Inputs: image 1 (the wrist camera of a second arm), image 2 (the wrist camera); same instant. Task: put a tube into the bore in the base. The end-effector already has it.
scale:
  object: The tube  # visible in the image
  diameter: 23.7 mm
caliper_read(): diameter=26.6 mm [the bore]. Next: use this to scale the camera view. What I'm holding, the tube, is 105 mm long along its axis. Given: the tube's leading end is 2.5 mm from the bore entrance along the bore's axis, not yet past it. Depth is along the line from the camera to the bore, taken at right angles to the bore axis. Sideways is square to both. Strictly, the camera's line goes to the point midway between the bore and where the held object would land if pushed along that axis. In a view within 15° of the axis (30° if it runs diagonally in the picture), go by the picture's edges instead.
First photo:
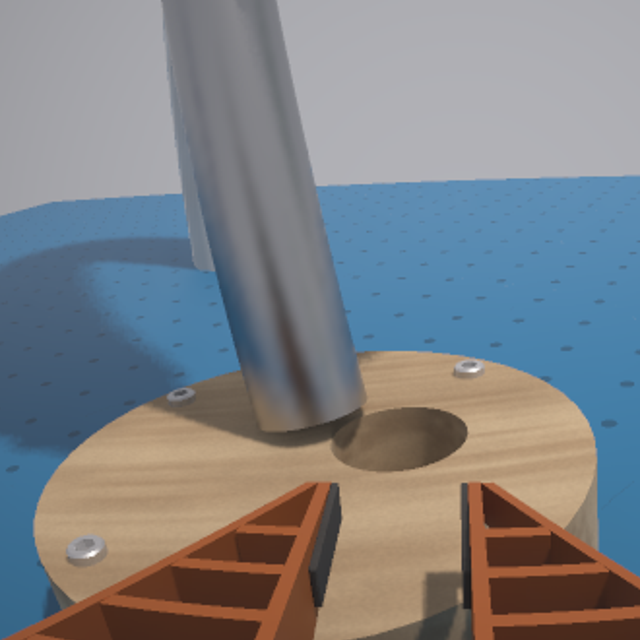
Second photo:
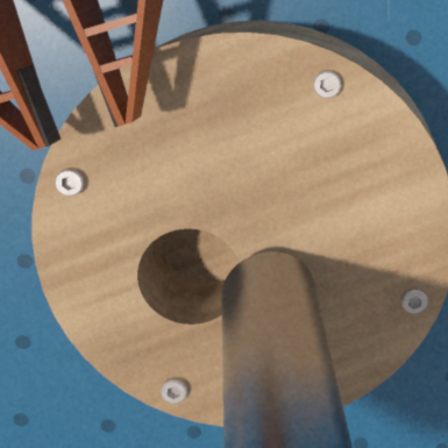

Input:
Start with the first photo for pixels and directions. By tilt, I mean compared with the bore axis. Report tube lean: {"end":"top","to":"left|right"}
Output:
{"end":"top","to":"left"}

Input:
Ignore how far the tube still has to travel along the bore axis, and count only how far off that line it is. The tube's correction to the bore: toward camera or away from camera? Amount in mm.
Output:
Toward camera, 13 mm.

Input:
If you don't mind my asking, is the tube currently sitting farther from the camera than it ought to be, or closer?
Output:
farther

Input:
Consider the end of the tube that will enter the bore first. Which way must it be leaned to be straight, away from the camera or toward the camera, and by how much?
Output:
Away from the camera, 10°

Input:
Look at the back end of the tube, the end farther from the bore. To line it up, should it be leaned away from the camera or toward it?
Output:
Toward it

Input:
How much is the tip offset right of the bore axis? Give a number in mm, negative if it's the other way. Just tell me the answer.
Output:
-16
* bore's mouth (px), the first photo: (399, 437)
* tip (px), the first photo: (312, 411)
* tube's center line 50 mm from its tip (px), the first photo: (252, 172)
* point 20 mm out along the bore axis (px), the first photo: (385, 340)
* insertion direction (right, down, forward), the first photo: [0.09, 0.97, 0.23]
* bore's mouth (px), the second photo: (189, 277)
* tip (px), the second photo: (268, 292)
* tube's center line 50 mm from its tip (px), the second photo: (286, 433)
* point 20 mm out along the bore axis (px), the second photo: (171, 315)
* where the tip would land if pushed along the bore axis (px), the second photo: (269, 288)
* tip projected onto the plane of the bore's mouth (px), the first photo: (314, 422)

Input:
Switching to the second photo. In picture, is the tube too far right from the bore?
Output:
Yes

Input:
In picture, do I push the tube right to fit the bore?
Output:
No
